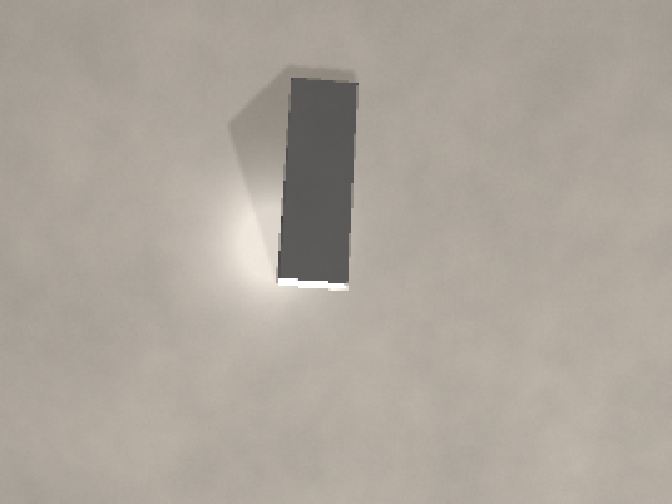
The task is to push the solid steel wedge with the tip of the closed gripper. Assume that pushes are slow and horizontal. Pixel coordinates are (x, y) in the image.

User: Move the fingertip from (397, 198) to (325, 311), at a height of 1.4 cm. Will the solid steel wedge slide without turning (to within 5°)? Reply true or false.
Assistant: false
